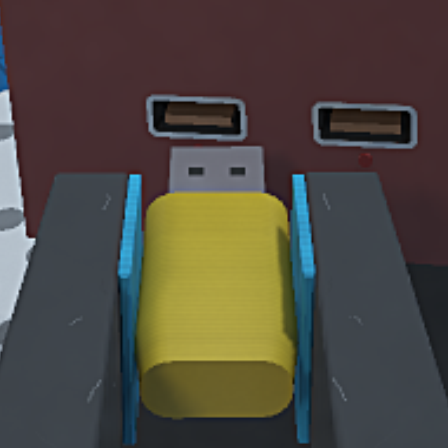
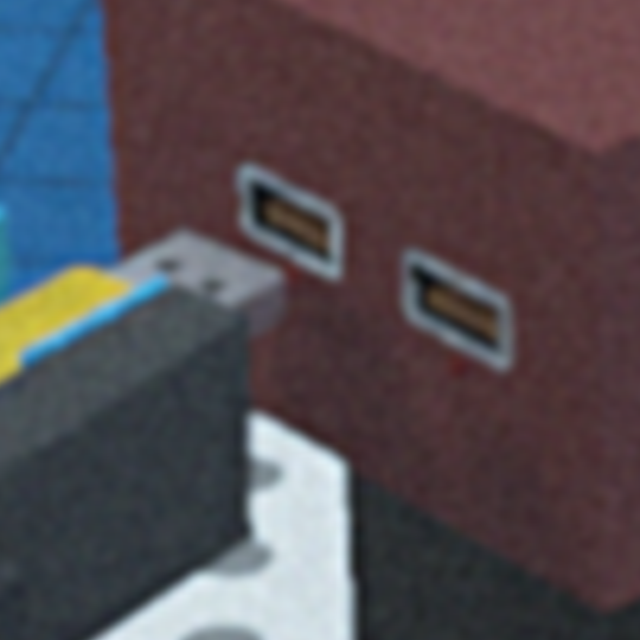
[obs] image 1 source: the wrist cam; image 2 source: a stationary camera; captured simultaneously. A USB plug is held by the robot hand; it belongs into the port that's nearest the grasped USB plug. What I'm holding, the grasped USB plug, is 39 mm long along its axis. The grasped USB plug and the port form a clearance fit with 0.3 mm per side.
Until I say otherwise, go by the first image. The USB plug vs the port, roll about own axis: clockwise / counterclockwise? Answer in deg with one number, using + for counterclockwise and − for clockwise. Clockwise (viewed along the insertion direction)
-4
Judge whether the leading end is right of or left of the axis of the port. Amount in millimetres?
Right, 4.6 mm
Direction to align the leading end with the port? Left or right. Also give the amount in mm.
Left, 4.6 mm
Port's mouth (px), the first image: (196, 117)
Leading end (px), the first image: (216, 160)
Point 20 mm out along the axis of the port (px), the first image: (163, 203)
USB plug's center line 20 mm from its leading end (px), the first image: (216, 261)
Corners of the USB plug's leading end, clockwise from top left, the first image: (170, 145), (262, 145), (262, 174), (171, 175)
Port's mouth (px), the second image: (290, 221)
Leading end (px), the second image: (235, 274)
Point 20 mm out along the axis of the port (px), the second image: (105, 288)
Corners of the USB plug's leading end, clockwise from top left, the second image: (183, 229), (286, 273), (287, 319), (185, 275)
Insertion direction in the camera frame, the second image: [0.78, -0.36, 0.51]
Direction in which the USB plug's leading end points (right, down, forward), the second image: [0.65, -0.45, 0.62]
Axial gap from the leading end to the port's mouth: 9.6 mm
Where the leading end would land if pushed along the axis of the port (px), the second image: (323, 241)
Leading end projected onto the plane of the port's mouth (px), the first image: (229, 121)
